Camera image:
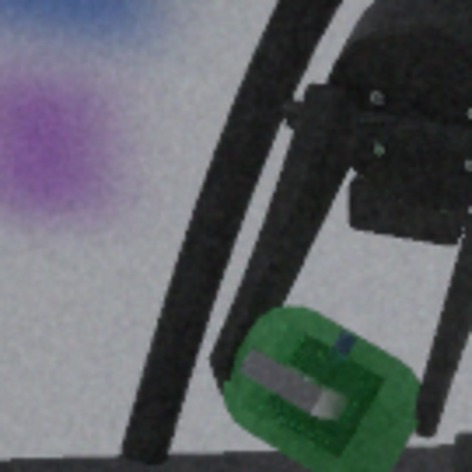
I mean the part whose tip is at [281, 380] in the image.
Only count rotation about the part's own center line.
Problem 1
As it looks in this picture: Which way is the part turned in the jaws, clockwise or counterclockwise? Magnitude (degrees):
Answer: Clockwise, 19°

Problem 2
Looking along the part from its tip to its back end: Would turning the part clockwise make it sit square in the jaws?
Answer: No

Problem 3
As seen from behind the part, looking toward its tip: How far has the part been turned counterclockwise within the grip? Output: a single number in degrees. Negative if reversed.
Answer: 19

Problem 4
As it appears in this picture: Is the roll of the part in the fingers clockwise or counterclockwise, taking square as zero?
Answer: Clockwise
